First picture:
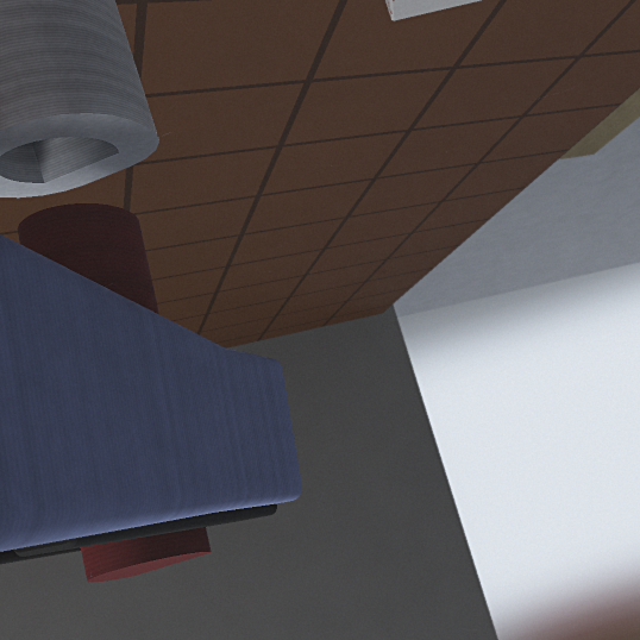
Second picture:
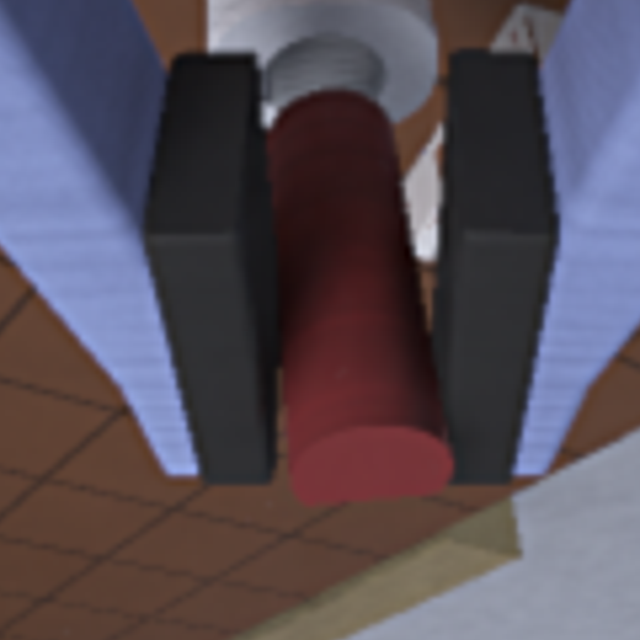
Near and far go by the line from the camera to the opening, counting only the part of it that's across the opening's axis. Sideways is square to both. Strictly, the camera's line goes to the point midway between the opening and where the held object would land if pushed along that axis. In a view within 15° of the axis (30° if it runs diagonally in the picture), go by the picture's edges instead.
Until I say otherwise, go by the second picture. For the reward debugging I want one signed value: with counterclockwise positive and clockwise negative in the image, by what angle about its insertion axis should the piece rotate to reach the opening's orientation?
-2°
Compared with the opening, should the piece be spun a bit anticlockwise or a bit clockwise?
clockwise
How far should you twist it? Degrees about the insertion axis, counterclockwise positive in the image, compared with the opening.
-2
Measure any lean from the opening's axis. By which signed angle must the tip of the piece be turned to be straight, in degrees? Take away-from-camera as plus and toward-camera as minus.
-9°
